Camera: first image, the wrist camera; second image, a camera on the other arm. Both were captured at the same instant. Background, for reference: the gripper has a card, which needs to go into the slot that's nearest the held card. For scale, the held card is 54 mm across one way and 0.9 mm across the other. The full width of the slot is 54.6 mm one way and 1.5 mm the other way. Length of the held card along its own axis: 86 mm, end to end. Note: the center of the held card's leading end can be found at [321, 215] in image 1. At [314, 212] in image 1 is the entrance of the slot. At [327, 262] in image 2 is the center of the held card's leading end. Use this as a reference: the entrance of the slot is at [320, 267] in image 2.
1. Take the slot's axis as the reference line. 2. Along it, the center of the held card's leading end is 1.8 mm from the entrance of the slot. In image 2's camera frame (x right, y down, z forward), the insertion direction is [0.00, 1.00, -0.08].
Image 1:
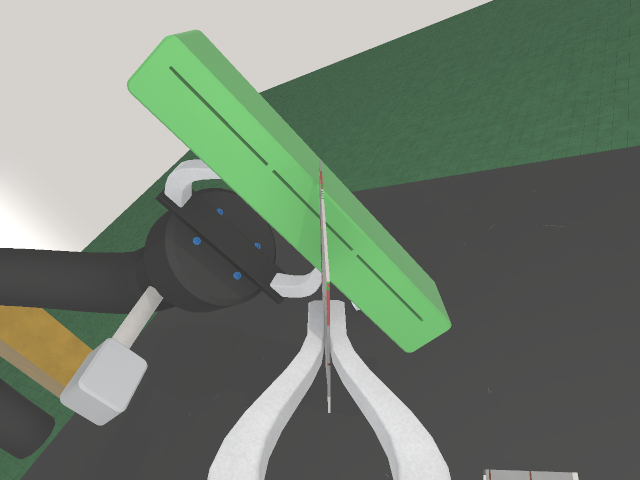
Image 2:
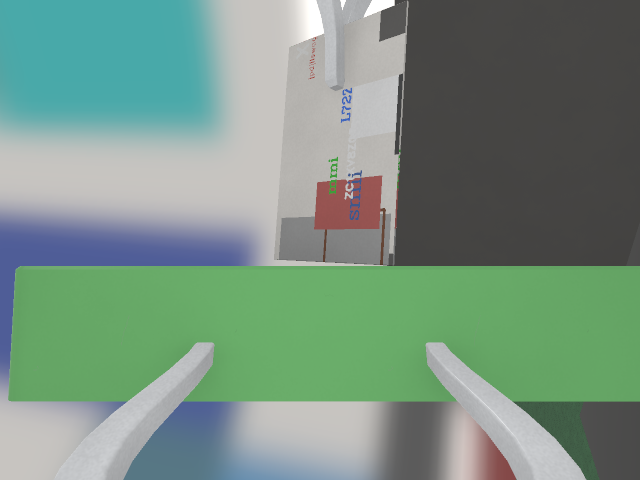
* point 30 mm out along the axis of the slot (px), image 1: [313, 243]
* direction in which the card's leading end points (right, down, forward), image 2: [-0.07, 1.00, -0.07]
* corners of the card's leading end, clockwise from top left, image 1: [319, 163], [321, 163], [322, 261], [320, 261]
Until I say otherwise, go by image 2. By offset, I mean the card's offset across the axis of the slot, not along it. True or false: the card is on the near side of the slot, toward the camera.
False
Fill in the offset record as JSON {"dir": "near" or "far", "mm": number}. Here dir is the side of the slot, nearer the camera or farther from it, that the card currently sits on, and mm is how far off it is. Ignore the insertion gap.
{"dir": "far", "mm": 1.7}
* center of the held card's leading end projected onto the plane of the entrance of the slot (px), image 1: [321, 213]
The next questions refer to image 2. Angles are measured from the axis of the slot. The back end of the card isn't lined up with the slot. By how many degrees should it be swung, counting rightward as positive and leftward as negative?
-4°
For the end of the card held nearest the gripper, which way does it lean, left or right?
right
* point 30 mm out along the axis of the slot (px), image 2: [320, 182]
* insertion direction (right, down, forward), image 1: [0.01, -0.48, 0.88]
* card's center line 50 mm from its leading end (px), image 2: [336, 123]
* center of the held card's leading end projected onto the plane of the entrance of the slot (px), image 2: [327, 267]
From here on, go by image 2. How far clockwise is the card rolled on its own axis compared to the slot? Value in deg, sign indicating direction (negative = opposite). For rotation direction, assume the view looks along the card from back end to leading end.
41
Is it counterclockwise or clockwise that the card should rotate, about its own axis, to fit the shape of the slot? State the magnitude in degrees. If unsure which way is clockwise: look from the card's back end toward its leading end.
counterclockwise, 41 degrees
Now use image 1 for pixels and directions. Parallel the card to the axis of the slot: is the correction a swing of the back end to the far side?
no
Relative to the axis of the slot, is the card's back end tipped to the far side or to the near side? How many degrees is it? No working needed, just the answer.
far side, 3 degrees
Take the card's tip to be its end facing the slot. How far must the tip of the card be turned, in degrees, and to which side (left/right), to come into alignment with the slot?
2 degrees, right
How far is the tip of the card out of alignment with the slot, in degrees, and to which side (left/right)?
2 degrees, left
